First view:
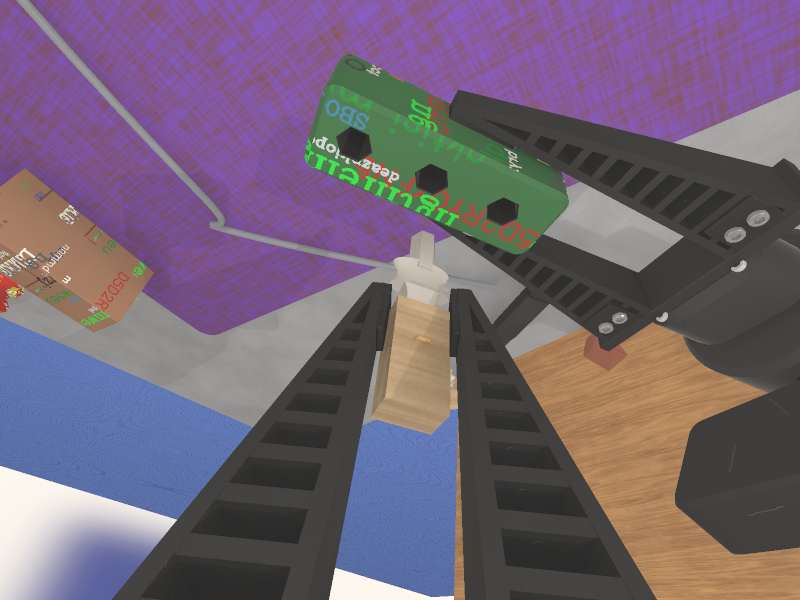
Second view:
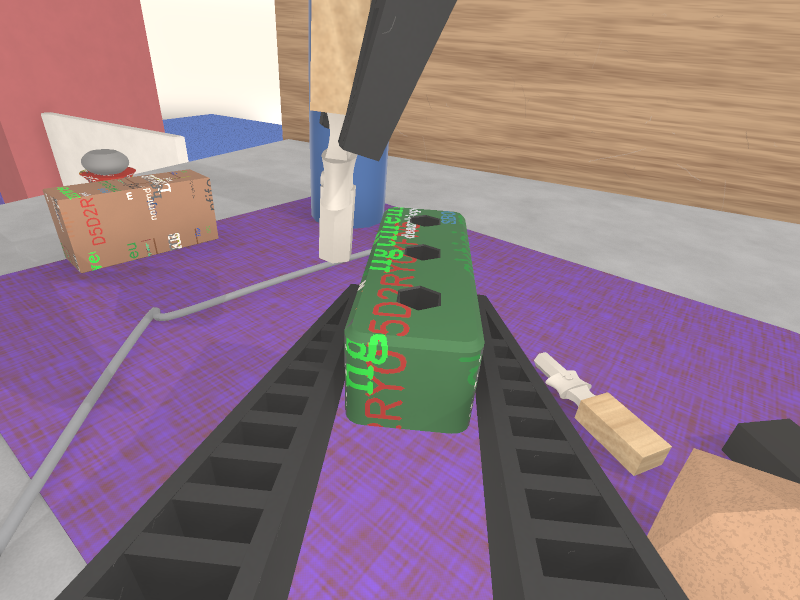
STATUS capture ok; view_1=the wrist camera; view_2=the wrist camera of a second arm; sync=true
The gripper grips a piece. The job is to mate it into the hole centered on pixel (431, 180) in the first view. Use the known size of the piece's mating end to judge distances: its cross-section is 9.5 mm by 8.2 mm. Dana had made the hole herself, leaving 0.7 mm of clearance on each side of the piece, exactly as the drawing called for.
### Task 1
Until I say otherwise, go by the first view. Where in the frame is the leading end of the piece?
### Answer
(423, 240)
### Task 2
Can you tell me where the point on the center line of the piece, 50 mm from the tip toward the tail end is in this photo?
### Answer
(415, 346)
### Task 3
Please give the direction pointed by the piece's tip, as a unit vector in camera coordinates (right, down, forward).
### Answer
[0.09, -0.70, 0.70]
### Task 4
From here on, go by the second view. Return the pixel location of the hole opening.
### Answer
(422, 252)
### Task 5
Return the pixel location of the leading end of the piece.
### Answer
(335, 256)
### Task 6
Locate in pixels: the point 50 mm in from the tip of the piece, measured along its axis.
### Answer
(345, 46)
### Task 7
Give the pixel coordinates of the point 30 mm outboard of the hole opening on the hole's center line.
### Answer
(432, 143)
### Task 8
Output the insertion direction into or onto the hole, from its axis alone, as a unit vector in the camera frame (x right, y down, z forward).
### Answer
[-0.05, 0.86, 0.50]
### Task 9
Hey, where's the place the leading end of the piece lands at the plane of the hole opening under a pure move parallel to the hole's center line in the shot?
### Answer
(335, 257)
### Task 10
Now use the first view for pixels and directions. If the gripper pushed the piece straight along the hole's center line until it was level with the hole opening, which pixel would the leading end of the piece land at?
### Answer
(423, 239)
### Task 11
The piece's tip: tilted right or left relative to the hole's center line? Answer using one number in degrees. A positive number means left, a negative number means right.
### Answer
1
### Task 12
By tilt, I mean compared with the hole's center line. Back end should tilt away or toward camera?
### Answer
away
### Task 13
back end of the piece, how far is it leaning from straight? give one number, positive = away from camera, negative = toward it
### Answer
-3°
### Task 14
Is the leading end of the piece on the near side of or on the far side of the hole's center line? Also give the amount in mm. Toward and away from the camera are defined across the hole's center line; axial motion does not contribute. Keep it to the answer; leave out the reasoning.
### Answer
far side, 25.3 mm
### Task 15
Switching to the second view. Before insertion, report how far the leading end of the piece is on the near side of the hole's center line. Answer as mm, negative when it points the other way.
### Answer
6.2
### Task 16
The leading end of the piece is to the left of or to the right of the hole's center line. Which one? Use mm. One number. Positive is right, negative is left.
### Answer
-24.6
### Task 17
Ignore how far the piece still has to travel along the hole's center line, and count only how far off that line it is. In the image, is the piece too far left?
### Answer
Yes
